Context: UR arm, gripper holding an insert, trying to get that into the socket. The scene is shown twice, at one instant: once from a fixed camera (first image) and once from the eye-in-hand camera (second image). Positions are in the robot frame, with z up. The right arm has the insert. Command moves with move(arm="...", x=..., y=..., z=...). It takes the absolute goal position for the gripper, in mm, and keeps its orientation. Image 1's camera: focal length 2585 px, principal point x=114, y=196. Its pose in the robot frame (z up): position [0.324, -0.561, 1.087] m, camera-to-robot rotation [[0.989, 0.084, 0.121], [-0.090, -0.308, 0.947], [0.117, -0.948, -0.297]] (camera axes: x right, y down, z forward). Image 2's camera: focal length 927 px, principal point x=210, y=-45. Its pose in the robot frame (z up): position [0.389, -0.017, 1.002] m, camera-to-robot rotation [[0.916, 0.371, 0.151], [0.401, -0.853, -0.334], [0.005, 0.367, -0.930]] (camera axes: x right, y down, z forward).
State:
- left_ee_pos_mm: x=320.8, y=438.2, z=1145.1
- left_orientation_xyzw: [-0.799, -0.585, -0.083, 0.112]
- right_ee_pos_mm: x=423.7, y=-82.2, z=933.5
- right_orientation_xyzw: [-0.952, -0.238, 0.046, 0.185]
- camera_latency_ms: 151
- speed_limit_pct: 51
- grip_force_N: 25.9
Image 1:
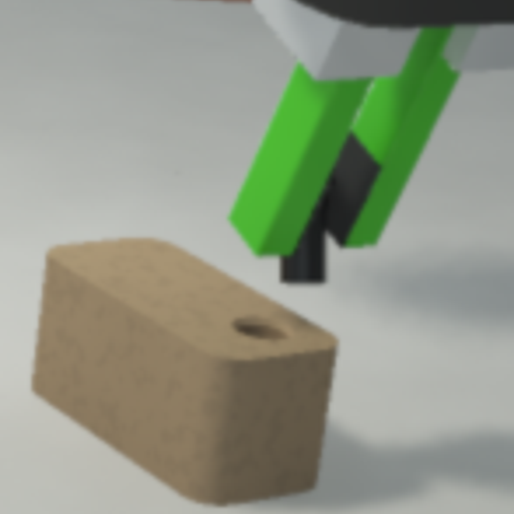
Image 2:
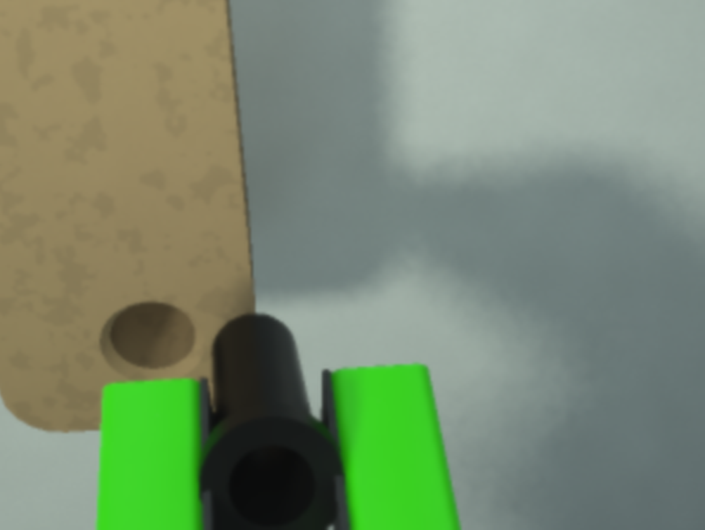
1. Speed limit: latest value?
51%

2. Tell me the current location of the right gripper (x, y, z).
x=423.7, y=-82.2, z=933.5
